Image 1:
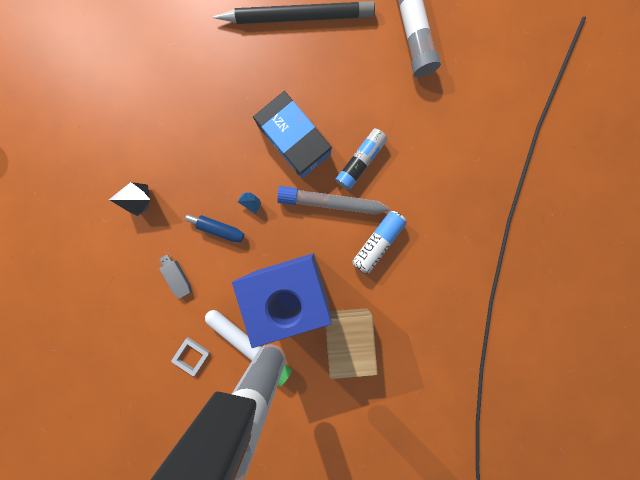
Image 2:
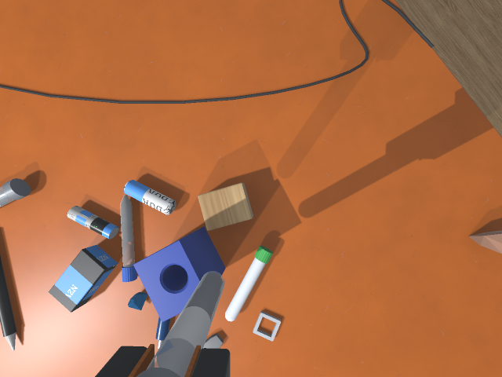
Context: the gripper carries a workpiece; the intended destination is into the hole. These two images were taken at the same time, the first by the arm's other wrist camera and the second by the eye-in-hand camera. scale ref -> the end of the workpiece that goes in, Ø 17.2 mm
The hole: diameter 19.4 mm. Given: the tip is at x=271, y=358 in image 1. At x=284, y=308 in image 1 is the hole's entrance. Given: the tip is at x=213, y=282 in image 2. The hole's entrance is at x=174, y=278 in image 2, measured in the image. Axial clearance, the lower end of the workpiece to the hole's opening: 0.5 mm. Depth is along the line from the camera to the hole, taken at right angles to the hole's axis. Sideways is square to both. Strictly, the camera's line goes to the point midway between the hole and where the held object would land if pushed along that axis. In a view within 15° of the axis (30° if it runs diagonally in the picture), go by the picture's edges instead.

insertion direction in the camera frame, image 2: [0.07, 0.01, 1.00]
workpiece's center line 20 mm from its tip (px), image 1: x=263, y=373
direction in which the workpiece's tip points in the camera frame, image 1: [0.03, -0.02, 1.00]
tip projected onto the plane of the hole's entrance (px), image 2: x=213, y=281
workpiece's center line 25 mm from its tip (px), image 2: x=205, y=298
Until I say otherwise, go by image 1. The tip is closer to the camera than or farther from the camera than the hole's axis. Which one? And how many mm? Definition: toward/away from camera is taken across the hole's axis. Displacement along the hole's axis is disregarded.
29.0 mm farther
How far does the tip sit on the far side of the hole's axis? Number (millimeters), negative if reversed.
+29.0
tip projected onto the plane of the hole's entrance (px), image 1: x=271, y=358
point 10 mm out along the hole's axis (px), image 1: x=282, y=312
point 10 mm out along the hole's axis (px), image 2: x=169, y=283
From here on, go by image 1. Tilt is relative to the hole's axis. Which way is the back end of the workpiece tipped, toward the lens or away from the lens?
Away from the lens
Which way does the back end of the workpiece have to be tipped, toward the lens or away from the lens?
Toward the lens
